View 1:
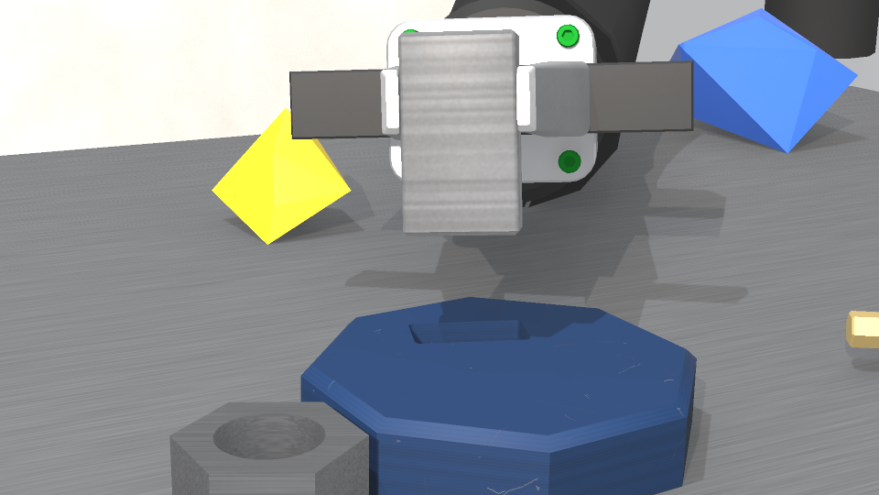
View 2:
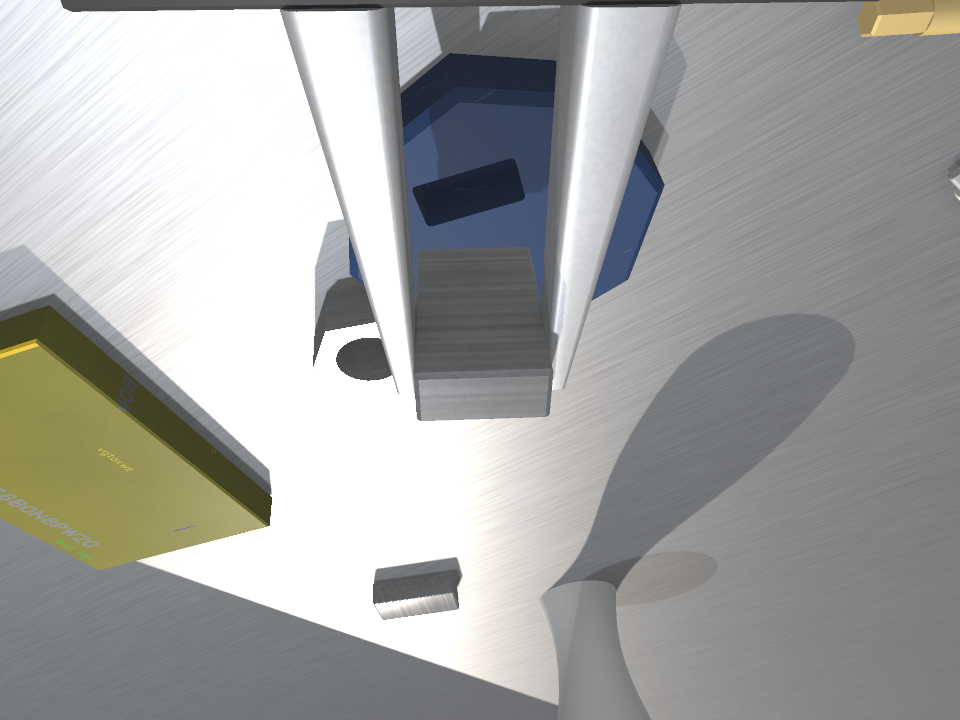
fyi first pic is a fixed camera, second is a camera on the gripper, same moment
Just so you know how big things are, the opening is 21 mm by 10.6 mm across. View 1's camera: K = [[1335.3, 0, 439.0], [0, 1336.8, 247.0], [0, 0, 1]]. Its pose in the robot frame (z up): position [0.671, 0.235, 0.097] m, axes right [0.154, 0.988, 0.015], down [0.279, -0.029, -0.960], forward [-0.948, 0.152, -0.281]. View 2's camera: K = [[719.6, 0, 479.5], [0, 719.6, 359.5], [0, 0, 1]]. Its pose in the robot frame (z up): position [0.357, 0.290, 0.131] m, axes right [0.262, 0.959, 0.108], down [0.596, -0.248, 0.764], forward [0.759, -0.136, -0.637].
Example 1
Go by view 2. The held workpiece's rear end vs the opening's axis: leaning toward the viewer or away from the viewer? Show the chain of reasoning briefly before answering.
If it were straight, the held workpiece would be seen about 43° from end-on
It's seen about 33° from end-on
Its rear end leans 43 - 33 = 10° toward the viewer, so its tip points away from the viewer
Final answer: toward

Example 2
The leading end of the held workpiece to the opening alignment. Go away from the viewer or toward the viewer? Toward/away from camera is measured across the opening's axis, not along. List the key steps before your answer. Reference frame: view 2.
View 2: tip at [473, 268], opening at [469, 193]
View 1: tip at [463, 233], opening at [468, 331]
Let g be the gap along the axis, d the offset away from view 2's camera, and s the offset to the right in view 2
s ≈ -1.4 mm
In view 2 it looks 13.5 mm out along the axis: 0.61 g + 0.79 d + 0.01 s = 13.5
In view 1 it looks 17.2 mm out along the axis: 0.94 g - 0.34 d + 0.01 s = 17.2
Solving: g = 19.2 mm, d = 2.3 mm
Final answer: toward

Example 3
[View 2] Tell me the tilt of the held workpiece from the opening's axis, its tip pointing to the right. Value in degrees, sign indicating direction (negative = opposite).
2

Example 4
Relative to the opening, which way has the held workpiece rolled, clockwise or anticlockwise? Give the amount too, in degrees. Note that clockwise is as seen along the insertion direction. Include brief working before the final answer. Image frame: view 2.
Across its tip, its midline runs from [422, 270] to [524, 267]
Matched to the opening, that would run from [425, 281] to [523, 255]
So it's rolled about 16° clockwise
Final answer: clockwise, 16°

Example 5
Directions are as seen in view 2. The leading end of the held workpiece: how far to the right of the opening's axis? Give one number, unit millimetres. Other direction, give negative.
-1.4

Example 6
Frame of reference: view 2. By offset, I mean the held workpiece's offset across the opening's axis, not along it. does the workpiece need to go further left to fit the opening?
no
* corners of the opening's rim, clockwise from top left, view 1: [407, 324], [519, 319], [531, 339], [415, 343]
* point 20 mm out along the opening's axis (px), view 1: [471, 225]
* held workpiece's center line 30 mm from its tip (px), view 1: [459, 61]
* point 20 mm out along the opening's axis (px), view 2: [480, 261]
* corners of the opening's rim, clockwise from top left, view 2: [410, 187], [514, 157], [526, 199], [427, 227]
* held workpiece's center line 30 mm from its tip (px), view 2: [482, 376]
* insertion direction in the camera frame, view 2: [-0.11, -0.76, 0.64]
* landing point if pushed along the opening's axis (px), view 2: [464, 203]
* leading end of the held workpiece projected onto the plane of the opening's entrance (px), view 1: [461, 335]

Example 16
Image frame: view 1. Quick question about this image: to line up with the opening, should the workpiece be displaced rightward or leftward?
It should be displaced rightward.

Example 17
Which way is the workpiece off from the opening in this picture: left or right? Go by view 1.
left
